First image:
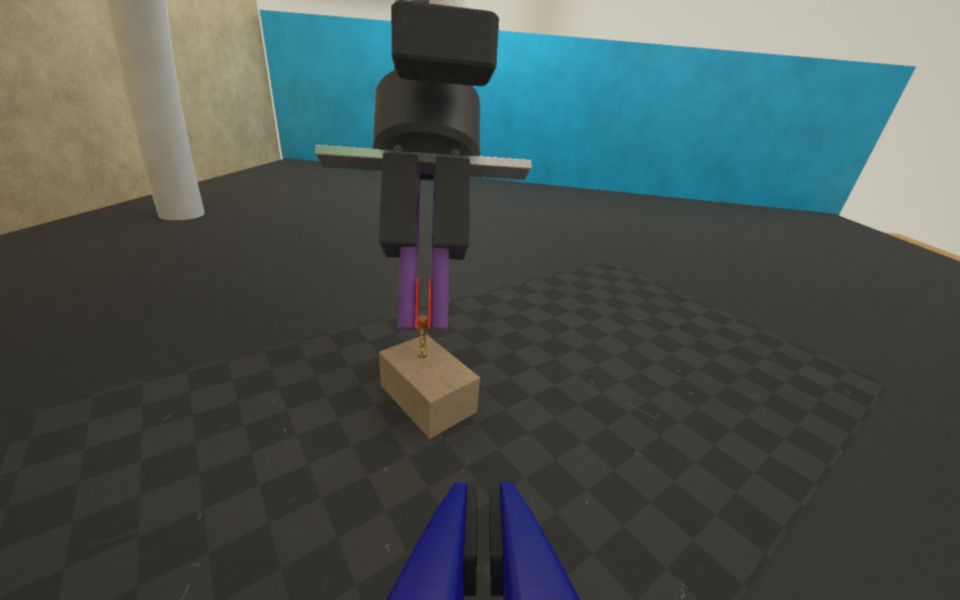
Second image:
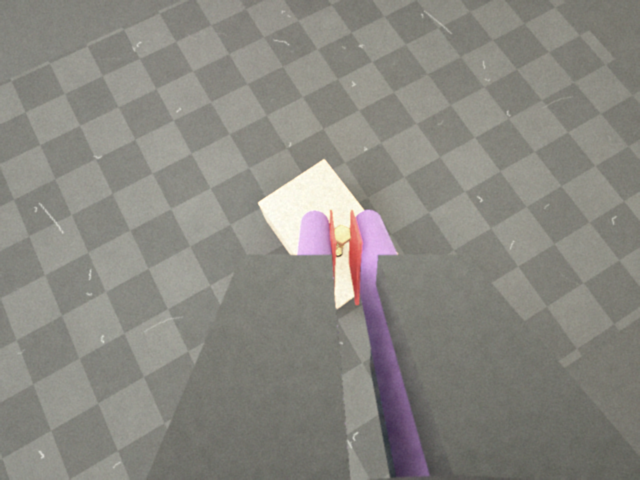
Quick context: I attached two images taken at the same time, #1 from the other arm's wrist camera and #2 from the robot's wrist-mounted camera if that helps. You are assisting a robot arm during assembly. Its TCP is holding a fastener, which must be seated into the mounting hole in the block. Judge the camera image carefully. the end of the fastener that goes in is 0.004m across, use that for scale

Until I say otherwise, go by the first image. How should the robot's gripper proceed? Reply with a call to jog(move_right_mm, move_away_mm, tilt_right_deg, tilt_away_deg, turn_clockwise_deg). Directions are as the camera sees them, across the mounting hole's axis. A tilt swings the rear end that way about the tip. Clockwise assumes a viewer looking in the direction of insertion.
jog(0.0, 0.3, 0, 0, 0)
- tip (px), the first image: (422, 354)
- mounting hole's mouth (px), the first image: (422, 355)
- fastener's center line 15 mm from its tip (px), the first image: (422, 334)
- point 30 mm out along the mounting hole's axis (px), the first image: (423, 313)
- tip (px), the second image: (337, 250)
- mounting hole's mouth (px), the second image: (337, 251)
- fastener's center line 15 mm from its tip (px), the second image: (339, 241)
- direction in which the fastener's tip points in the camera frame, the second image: [0.00, 0.23, 0.97]
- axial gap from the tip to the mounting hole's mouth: 0.8 mm
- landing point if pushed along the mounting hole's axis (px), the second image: (337, 250)
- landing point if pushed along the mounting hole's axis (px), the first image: (422, 355)
